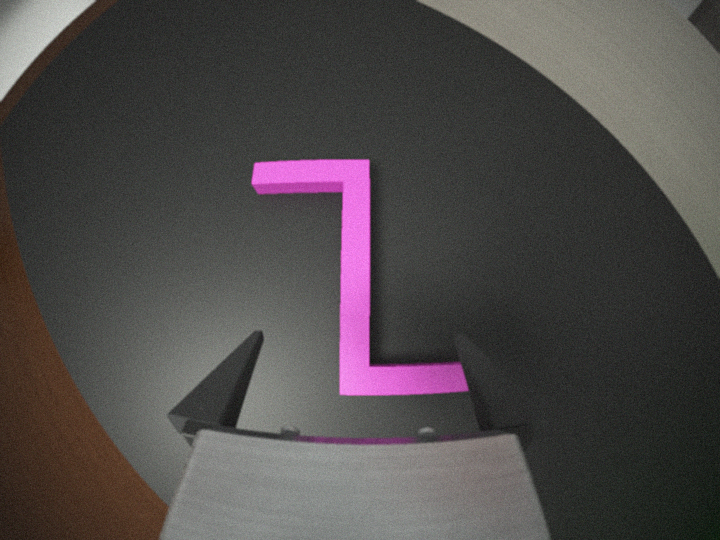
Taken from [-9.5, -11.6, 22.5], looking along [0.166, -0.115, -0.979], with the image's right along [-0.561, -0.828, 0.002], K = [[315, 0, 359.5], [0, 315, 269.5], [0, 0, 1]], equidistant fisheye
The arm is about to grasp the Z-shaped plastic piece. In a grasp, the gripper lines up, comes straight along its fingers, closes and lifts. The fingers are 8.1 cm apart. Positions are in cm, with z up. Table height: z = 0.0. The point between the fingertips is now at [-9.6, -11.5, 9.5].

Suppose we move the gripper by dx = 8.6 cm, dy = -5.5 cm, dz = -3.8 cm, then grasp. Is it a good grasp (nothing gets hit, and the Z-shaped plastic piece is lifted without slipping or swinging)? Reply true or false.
false
